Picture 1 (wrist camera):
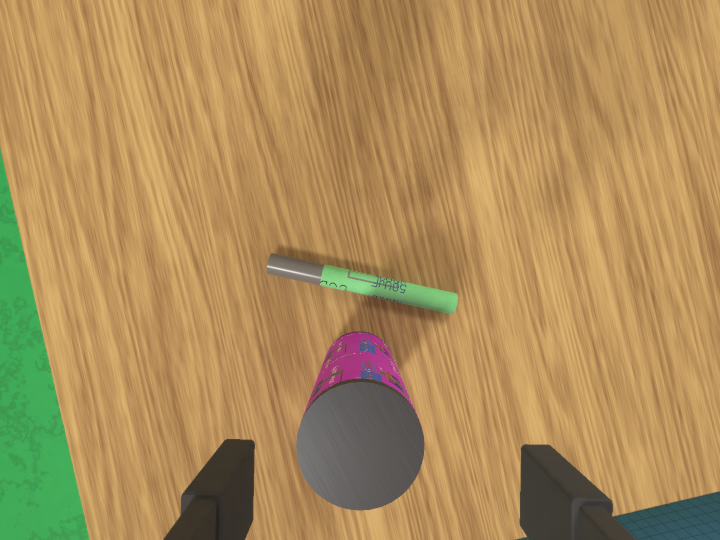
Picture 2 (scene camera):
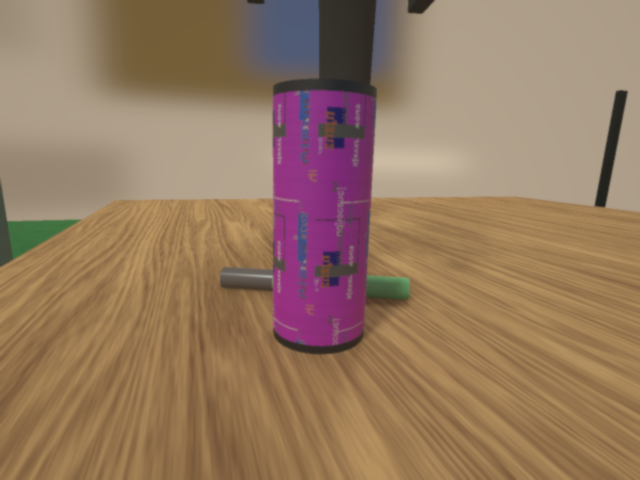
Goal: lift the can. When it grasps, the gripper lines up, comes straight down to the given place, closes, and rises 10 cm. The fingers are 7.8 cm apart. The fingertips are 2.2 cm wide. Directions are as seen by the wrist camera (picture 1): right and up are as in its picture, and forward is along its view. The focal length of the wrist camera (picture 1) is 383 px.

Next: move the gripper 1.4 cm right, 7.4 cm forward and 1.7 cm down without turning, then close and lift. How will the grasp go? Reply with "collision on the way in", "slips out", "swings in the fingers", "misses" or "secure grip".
collision on the way in

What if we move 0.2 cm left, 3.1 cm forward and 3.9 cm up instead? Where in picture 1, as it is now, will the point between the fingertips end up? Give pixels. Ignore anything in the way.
(375, 334)

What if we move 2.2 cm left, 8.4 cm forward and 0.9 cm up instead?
(332, 373)

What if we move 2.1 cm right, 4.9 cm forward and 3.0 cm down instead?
(428, 490)

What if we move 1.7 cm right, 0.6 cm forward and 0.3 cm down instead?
(440, 480)

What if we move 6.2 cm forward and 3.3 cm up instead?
(377, 336)

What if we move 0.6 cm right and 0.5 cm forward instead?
(405, 474)
